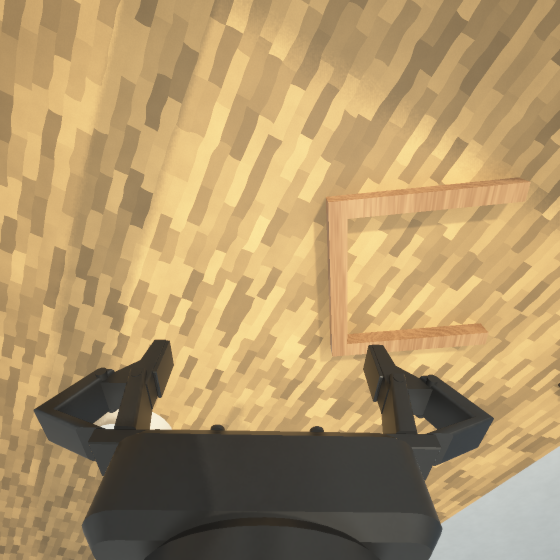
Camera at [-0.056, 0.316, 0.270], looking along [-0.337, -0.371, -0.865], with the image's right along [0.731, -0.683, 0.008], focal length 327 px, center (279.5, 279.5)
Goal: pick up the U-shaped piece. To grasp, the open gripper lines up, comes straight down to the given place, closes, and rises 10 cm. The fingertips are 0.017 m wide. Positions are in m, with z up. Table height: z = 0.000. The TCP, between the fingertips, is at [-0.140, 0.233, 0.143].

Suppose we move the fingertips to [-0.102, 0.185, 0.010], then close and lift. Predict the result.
It's held firmly, and lifts cleanly.
